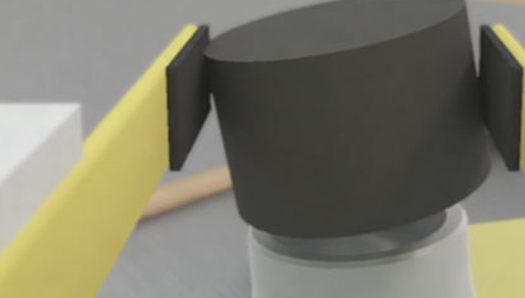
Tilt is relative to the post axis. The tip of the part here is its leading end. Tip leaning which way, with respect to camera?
Away from the camera.
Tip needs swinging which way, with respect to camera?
Toward the camera.
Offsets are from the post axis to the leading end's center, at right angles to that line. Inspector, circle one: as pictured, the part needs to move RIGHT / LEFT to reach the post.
Left
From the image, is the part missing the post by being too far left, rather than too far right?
No
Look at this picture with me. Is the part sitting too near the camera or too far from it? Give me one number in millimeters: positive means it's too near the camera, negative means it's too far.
+3 mm
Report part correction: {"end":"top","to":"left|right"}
{"end":"top","to":"right"}
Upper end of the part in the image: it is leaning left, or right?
left
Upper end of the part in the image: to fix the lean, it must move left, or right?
right
